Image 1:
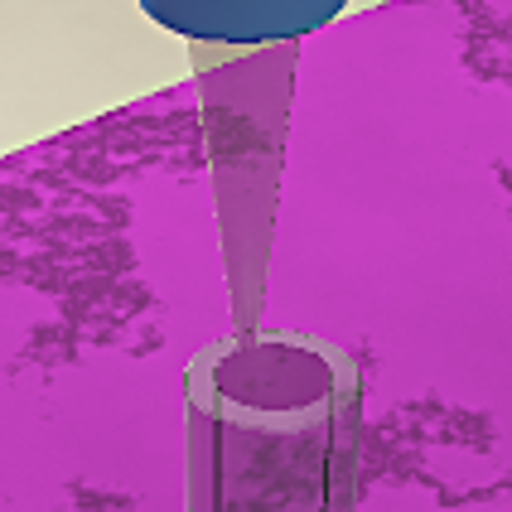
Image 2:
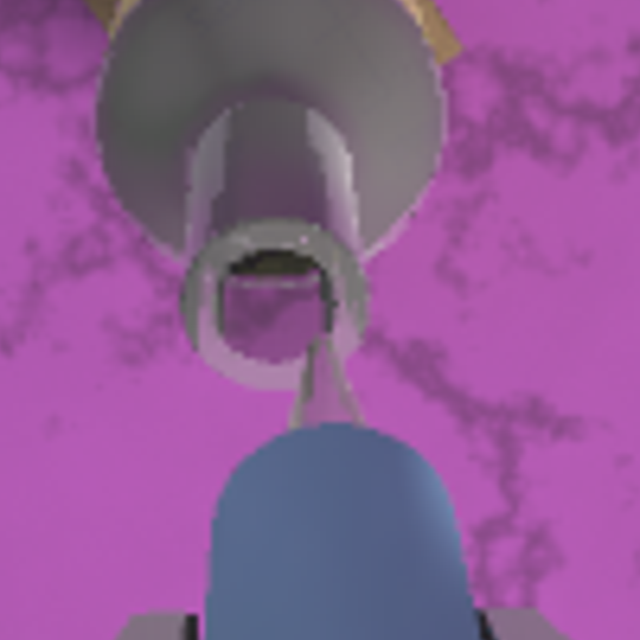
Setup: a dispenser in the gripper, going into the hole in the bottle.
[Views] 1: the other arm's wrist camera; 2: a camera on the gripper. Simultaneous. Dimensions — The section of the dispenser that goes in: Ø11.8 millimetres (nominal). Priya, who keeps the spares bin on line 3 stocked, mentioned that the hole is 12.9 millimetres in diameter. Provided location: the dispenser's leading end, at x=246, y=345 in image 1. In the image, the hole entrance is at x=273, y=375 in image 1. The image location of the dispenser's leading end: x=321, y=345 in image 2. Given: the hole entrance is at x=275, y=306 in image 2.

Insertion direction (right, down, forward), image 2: [-0.02, -0.34, 0.94]
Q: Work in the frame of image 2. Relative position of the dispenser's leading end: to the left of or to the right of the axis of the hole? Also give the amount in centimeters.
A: Right, 0.46 cm
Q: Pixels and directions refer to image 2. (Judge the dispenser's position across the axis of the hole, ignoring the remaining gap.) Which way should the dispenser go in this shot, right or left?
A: It should go left.
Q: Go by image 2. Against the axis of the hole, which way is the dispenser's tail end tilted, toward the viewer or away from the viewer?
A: Toward
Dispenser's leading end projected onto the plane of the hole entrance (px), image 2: x=321, y=344
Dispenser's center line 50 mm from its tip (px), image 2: x=337, y=584
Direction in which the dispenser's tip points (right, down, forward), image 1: [0.05, 0.71, 0.71]
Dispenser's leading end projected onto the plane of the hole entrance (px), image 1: x=246, y=346
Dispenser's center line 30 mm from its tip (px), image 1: x=244, y=105
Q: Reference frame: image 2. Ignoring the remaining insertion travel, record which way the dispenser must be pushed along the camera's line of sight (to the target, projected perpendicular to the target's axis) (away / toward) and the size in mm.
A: Toward, 4.5 mm
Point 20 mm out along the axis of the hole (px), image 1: x=276, y=213
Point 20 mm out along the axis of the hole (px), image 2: x=277, y=392
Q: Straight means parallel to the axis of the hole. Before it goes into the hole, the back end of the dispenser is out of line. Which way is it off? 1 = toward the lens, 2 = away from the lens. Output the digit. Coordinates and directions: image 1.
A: 1
